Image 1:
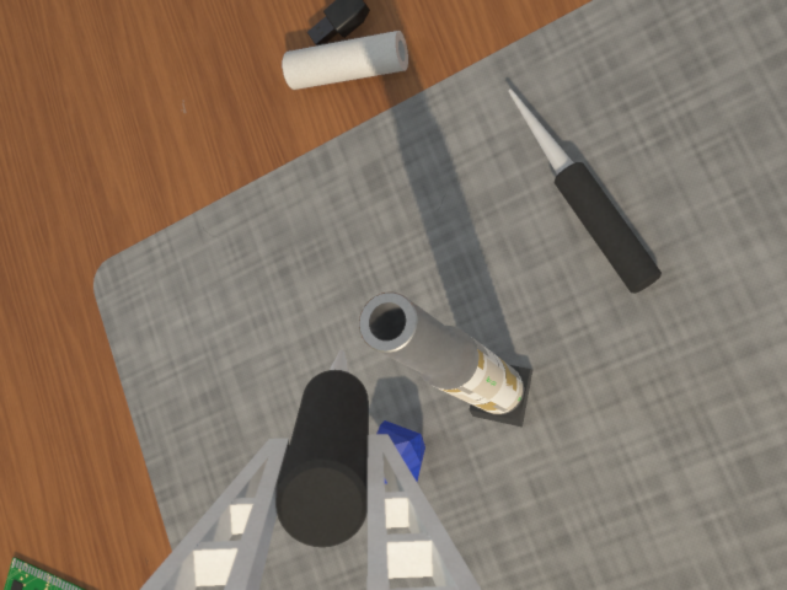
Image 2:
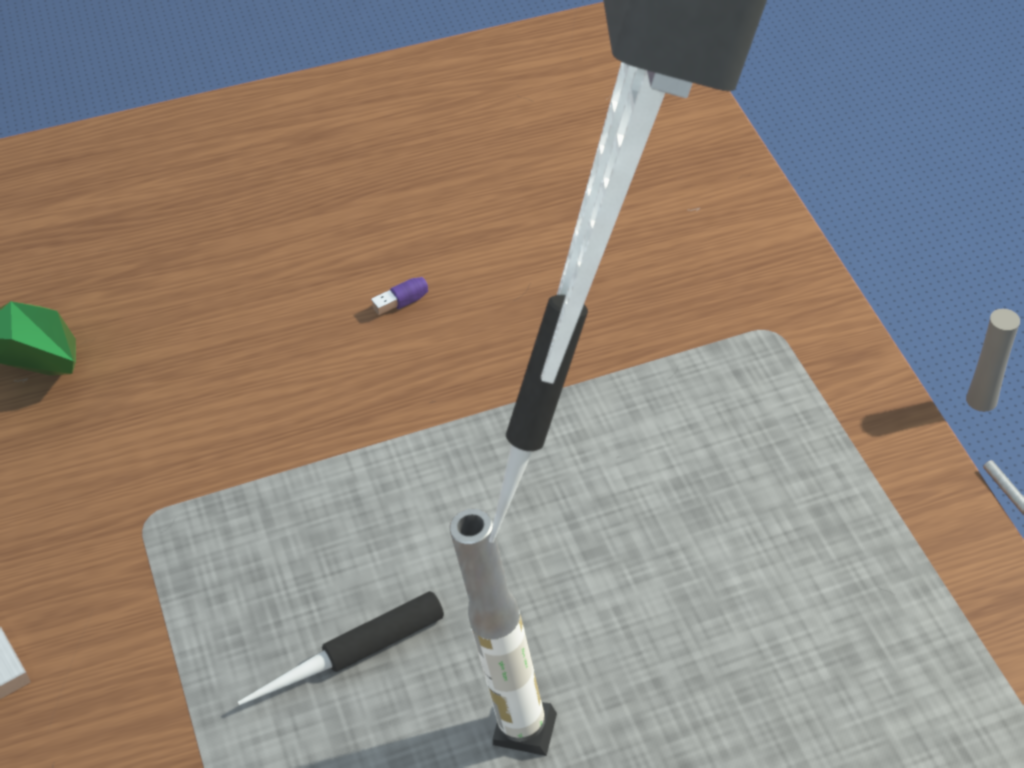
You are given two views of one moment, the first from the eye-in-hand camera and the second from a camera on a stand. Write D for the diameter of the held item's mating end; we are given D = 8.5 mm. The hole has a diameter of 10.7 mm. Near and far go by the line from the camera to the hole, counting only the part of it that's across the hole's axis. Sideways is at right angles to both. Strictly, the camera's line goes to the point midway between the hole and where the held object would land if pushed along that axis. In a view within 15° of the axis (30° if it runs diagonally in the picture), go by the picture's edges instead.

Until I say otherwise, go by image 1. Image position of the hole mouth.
(387, 321)
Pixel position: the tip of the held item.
(341, 353)
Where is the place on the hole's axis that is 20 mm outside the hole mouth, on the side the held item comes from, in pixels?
(361, 306)
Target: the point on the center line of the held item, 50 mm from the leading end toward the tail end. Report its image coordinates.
(334, 407)
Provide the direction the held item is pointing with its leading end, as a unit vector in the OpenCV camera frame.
[-0.03, -0.17, 0.99]
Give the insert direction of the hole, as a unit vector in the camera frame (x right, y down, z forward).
[0.32, 0.22, 0.92]
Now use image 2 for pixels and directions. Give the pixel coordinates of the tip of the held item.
(491, 541)
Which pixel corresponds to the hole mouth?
(470, 525)
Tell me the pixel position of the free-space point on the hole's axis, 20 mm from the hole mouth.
(462, 493)
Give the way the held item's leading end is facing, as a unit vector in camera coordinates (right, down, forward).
[-0.27, 0.85, 0.46]
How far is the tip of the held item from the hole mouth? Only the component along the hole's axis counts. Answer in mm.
4.0 mm
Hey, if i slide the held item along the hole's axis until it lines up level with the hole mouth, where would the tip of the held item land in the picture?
(492, 547)
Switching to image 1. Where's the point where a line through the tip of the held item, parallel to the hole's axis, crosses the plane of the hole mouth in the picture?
(347, 355)
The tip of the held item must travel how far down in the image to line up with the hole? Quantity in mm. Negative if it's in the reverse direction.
-13.2
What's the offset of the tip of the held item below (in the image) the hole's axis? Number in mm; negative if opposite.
13.2
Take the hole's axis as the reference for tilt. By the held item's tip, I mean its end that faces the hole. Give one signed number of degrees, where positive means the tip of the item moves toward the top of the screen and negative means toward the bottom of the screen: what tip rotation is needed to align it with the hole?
-11
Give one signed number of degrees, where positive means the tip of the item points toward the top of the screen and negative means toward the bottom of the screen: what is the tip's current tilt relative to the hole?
11
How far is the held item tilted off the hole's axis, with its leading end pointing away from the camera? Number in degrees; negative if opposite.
28
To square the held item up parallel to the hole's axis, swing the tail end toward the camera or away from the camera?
away
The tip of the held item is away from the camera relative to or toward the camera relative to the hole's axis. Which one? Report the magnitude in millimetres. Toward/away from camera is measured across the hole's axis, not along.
away, 5.9 mm
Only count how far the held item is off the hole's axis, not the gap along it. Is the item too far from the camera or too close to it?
Too far from the camera, by 5.9 mm.
